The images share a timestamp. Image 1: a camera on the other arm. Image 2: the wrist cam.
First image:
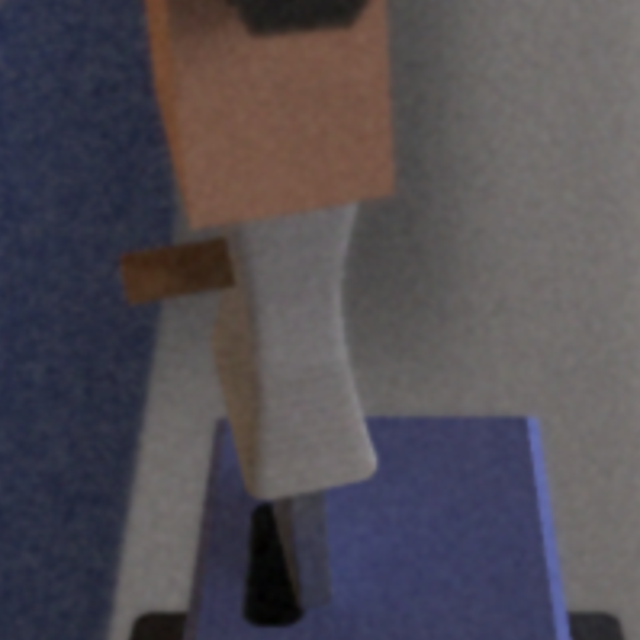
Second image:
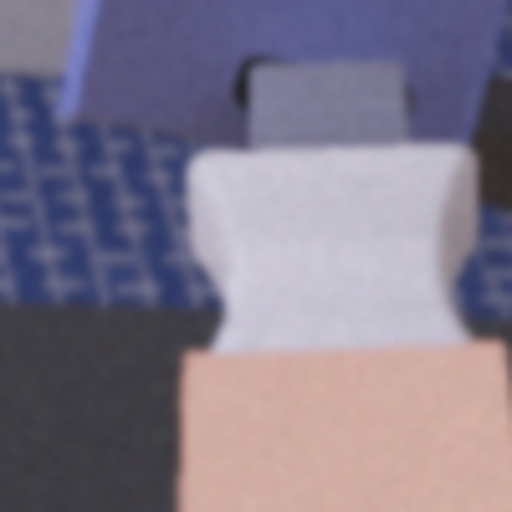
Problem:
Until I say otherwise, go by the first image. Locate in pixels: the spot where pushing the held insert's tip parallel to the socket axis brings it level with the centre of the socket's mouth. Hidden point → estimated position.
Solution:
(302, 559)
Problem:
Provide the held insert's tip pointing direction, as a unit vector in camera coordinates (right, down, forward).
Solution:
[0.04, 0.91, 0.41]
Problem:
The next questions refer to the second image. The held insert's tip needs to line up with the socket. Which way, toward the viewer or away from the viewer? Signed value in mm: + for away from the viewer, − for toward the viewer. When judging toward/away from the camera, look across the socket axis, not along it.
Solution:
1.7
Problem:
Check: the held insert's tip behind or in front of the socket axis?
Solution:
In front
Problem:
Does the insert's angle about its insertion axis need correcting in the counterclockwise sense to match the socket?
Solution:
No.
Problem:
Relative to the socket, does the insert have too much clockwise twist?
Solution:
No.
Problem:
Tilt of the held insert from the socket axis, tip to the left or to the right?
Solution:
Left
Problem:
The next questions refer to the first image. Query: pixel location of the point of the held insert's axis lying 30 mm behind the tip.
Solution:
(271, 191)
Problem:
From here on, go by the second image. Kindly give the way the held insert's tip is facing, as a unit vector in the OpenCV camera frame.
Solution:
[-0.02, -0.42, 0.91]
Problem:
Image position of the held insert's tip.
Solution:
(326, 76)
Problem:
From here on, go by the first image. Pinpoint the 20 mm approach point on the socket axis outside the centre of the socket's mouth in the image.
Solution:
(270, 319)
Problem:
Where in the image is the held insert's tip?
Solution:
(301, 555)
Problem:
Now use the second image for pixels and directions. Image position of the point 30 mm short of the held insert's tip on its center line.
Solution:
(343, 385)
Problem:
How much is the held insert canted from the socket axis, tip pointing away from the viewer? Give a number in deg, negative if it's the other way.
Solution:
-3
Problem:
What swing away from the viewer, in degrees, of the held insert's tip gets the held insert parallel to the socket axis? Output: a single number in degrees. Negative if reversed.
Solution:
3
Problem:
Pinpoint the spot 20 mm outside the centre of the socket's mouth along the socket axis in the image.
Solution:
(321, 276)
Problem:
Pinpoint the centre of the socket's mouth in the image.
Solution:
(323, 96)
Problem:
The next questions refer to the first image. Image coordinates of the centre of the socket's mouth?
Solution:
(276, 561)
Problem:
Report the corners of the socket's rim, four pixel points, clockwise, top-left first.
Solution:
(255, 504), (307, 504), (300, 623), (243, 623)
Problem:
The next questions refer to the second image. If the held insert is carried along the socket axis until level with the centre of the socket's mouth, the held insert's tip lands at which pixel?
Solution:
(326, 73)
